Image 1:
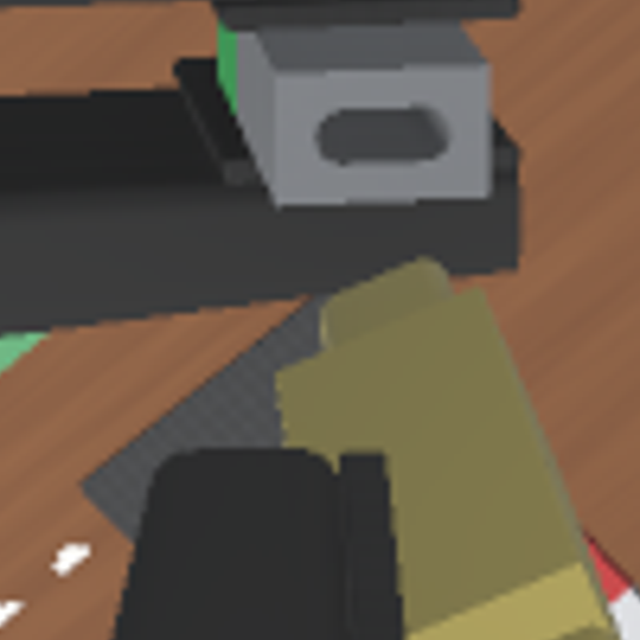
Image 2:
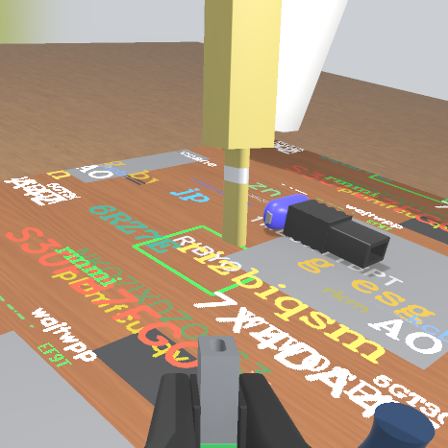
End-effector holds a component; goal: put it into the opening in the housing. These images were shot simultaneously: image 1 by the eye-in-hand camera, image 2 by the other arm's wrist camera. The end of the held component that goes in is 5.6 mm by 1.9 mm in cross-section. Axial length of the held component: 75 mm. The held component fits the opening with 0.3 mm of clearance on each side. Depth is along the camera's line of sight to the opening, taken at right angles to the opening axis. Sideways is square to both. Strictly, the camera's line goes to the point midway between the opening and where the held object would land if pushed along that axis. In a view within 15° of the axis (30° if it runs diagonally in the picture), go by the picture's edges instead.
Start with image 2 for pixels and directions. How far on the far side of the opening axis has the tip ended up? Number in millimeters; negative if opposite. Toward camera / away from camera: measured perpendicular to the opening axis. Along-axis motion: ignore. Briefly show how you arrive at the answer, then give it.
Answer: Image 2: tip at [233, 242], opening at [217, 345]
Image 1: tip at [382, 297], opening at [383, 135]
Let g be the gap along the axis, d the offset away from image 2's camera, and s the offset to the right in image 2
s ≈ 2.1 mm
In image 2 it looks 15.9 mm out along the axis: 0.94 g + 0.34 d = 15.9
In image 1 it looks -3.3 mm across the axis (right is positive): 0.82 d - 0.57 s = -3.3
Solving: g = 17.8 mm, d = -2.6 mm
=> -2.6

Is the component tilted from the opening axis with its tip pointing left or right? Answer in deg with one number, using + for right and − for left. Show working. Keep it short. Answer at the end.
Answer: Tip at [233, 242]
30 mm back along its center line: [241, 31]
If it were straight, that would be at [239, 34]
The difference has a component of 1.0 px right
At about 7.18 px/mm, that's 1.0 / 7.18 = 0.1 mm
Its tail end leans asin(0.1 / 30) = 0° that way
=> 0

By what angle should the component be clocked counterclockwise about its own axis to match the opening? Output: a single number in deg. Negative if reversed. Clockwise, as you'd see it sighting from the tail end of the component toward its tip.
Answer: -23

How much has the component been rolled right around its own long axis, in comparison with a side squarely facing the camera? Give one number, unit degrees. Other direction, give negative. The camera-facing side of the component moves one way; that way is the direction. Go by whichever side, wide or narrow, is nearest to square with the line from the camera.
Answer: 29

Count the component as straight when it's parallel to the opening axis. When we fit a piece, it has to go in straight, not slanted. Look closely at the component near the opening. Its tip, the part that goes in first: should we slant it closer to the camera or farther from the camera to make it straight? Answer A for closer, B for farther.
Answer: A

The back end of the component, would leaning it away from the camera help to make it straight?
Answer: Yes
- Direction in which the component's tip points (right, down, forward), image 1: [-0.08, -0.18, 0.98]
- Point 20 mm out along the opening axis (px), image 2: [220, 226]
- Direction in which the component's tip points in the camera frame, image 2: [0.00, 0.95, 0.31]
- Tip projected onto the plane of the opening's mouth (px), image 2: [230, 351]
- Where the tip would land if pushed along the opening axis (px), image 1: [322, 178]

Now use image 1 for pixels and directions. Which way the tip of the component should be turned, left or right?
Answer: It should be turned to the left.

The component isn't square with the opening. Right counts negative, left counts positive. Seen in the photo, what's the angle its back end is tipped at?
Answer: 3°
